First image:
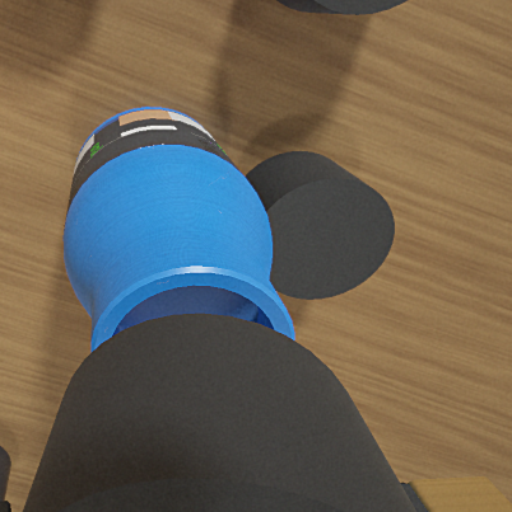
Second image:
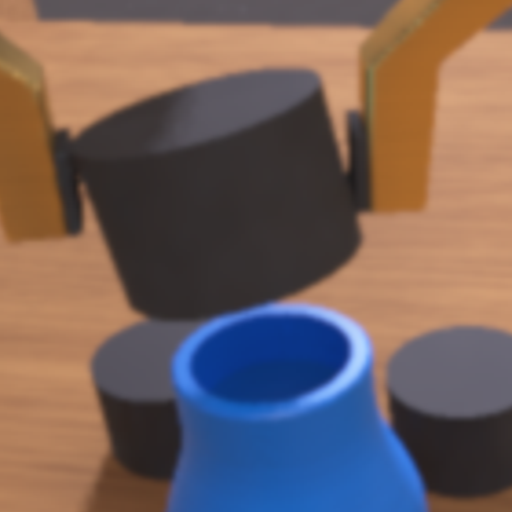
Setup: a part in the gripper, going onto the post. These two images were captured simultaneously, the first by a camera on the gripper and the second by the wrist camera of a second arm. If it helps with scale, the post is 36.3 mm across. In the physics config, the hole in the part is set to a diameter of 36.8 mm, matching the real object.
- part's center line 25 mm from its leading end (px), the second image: (199, 123)
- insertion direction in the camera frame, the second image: [0.05, 0.77, 0.64]
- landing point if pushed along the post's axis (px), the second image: (260, 357)

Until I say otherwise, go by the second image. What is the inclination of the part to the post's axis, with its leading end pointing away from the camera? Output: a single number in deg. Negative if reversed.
-9.6

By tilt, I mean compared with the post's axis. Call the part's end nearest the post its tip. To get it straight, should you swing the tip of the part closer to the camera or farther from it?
farther
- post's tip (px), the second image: (271, 356)
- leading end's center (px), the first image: (202, 446)
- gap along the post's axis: 18.7 mm
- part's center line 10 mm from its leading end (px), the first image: (207, 507)

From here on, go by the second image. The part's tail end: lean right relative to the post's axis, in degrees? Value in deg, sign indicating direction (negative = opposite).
-8.1

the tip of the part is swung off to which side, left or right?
right
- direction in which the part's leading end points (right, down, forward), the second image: [0.22, 0.83, 0.52]
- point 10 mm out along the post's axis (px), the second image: (263, 308)
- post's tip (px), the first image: (192, 355)
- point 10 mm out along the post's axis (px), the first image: (203, 399)
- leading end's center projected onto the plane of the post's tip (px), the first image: (181, 354)
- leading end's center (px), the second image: (245, 266)

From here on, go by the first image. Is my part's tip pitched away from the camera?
Yes.
